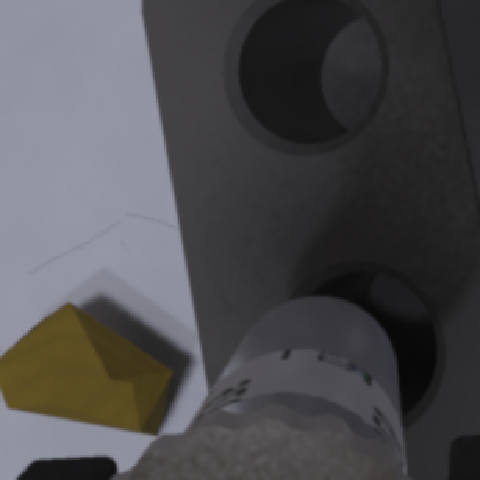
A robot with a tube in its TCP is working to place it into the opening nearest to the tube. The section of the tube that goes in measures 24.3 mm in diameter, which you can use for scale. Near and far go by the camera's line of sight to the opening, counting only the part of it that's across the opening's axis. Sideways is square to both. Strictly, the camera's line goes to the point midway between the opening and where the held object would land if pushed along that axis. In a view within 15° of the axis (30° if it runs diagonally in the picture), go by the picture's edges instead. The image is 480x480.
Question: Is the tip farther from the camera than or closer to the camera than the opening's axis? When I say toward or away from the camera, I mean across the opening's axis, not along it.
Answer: Closer
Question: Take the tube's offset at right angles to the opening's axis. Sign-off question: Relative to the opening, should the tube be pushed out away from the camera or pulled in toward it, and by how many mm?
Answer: Out away from the camera, 1.0 mm
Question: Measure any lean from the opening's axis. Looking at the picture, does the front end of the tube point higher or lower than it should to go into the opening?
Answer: higher
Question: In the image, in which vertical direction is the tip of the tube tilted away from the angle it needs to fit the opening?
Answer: Up
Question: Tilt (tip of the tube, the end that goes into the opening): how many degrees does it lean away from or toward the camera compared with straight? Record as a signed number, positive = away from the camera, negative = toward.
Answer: 16°
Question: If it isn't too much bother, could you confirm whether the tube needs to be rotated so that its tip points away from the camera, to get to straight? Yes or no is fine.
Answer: No
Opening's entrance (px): (358, 351)
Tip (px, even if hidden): (315, 377)
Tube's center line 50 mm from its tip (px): (294, 462)
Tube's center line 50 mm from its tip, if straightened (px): (158, 465)
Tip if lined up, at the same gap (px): (309, 379)
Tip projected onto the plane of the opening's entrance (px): (364, 350)
